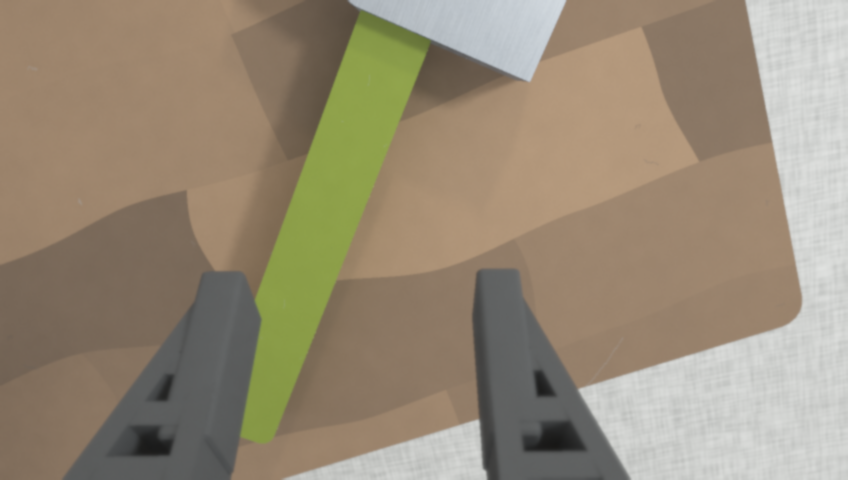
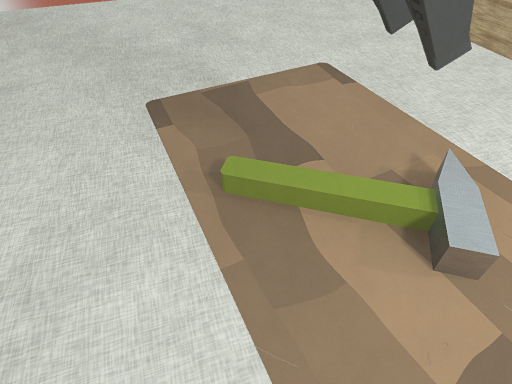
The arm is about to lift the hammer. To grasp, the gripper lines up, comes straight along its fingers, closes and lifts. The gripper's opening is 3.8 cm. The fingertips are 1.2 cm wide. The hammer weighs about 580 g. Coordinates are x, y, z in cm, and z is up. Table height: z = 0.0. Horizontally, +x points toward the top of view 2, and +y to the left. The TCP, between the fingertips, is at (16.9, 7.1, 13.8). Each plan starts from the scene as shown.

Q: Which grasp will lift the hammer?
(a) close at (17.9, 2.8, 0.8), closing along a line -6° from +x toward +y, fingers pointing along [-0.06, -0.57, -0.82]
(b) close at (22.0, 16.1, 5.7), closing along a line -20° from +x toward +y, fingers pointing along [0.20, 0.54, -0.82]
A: (a)
